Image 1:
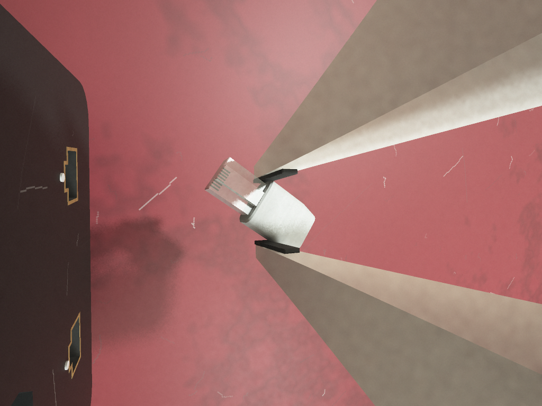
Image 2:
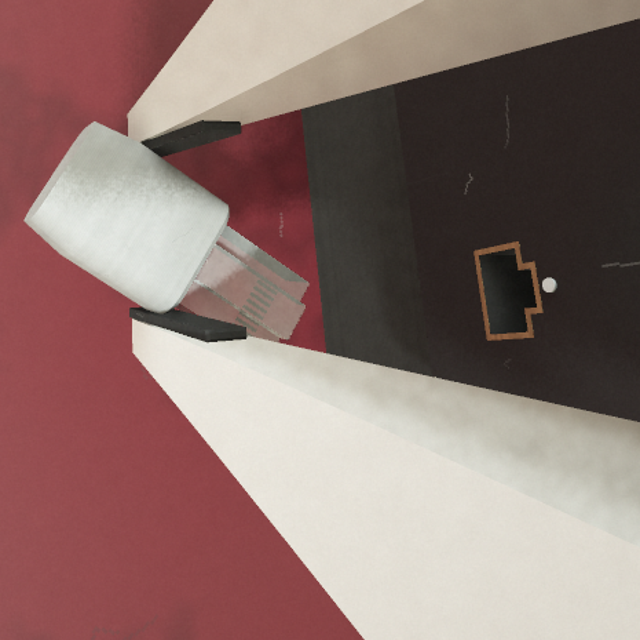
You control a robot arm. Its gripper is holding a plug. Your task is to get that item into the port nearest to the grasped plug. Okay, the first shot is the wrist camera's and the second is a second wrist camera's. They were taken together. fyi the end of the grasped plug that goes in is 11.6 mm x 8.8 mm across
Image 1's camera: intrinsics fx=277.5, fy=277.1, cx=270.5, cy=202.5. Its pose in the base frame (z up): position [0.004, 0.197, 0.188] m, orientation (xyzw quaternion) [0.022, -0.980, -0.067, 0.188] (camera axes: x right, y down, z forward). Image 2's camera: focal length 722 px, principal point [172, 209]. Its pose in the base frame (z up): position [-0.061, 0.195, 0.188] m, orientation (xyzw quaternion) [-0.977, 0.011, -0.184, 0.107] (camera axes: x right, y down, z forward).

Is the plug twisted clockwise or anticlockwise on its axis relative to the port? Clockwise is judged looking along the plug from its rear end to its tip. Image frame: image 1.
clockwise
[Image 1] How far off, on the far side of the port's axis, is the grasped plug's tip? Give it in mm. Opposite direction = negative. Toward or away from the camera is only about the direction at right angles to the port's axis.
3
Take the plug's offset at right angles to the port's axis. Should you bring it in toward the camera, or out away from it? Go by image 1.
In toward the camera
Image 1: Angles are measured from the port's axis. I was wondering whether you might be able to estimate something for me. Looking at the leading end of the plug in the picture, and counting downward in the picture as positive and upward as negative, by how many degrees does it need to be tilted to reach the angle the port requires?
+32.6°
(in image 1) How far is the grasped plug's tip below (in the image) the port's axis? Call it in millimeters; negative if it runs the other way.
-3
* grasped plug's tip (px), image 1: [216, 173]
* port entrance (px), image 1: [72, 175]
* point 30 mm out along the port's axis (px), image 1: [195, 181]
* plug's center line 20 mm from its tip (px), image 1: [266, 208]
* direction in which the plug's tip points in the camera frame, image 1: [-0.77, -0.55, -0.33]
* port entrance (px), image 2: [502, 292]
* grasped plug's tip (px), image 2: [278, 319]
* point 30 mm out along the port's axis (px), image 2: [331, 297]
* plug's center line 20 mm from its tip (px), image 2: [159, 239]
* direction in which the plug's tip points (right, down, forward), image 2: [0.80, 0.55, 0.24]
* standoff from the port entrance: 36 mm
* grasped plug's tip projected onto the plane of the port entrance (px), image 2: [488, 310]
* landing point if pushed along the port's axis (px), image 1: [76, 165]
